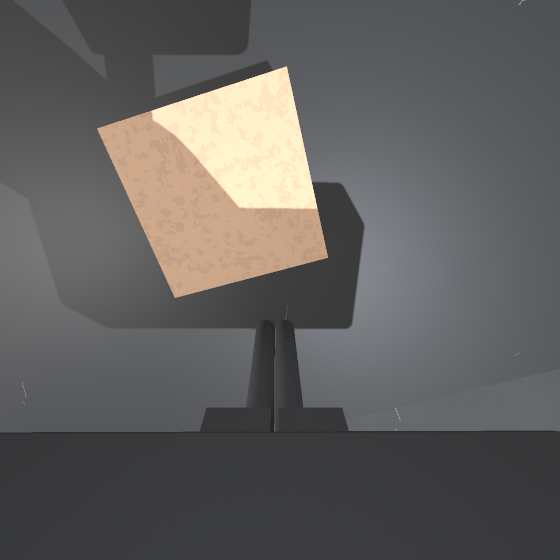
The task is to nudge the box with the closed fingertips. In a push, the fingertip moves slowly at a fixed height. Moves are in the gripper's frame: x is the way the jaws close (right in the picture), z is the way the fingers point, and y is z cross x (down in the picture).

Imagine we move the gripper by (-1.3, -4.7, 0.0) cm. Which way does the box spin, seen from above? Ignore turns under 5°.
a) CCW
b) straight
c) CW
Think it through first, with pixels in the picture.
The push goes from (275, 328) to (245, 237).
In the picture, it goes mostly up.
The center of mass is at (228, 196).
The push's line passes through the center of mass.
Pushing up, through the center of mass, slides it with almost no turn.
Answer: b
